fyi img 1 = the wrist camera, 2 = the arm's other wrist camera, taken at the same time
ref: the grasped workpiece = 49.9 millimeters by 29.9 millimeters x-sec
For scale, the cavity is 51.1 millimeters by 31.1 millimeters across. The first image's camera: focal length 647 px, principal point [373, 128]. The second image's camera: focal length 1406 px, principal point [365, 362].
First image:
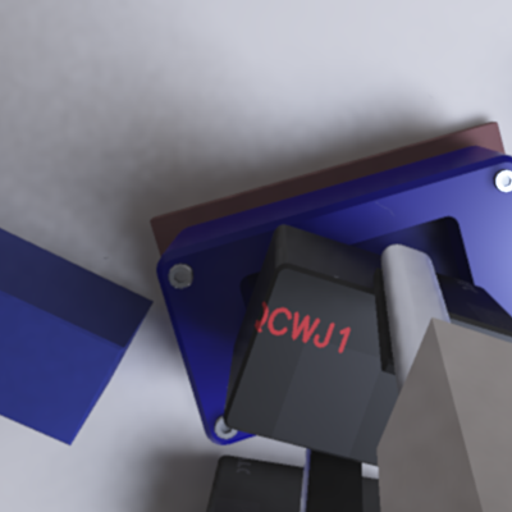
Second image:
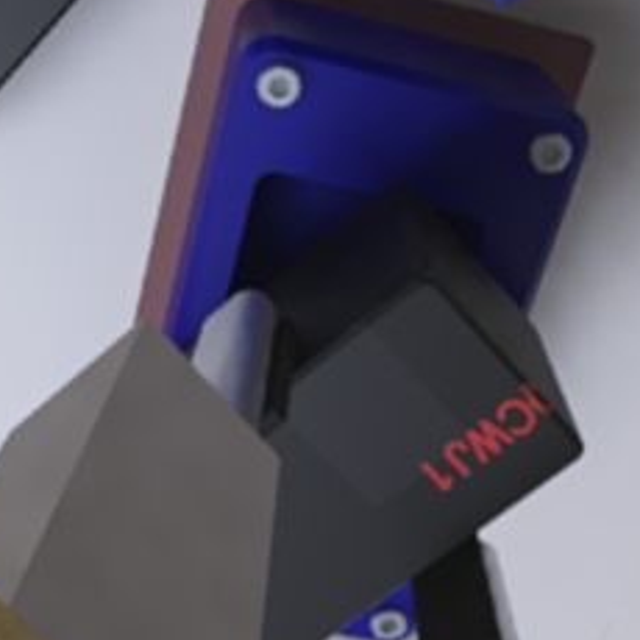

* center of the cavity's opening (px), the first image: [366, 310]
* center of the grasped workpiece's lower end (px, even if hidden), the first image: [363, 319]
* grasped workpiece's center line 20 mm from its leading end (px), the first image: [377, 357]
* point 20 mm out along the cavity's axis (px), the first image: [378, 344]
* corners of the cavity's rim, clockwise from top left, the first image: [236, 278], [456, 213], [489, 339], [275, 408]
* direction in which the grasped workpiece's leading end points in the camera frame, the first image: [-0.15, -0.07, 0.99]
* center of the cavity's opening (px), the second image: [325, 369]
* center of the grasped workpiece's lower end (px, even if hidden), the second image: [327, 372]
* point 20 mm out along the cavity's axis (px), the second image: [336, 441]
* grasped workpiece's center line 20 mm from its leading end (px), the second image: [334, 448]
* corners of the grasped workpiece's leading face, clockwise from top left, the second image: [119, 409], [401, 181], [535, 335], [261, 540]
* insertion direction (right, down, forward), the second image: [-0.09, -0.44, 0.89]
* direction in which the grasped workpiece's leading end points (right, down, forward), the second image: [-0.07, -0.45, 0.89]
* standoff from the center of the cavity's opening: 3.8 mm
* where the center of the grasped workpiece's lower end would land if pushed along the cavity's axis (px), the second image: [325, 359]
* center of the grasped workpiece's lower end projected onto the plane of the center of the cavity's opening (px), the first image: [361, 313]
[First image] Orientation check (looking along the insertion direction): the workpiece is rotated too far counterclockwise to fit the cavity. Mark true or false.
False
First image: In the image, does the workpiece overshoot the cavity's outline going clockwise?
Yes.
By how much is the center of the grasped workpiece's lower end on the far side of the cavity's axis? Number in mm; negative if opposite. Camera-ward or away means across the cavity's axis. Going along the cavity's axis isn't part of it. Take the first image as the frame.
+0.4
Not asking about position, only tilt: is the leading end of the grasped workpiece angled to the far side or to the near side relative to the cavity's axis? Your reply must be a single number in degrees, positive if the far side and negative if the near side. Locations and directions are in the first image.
-1.1
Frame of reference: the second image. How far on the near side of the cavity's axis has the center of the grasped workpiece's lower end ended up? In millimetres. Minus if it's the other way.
+1.4
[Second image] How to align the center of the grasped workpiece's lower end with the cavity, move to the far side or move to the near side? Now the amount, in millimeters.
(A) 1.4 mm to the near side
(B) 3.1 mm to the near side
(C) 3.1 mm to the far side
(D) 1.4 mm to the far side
D
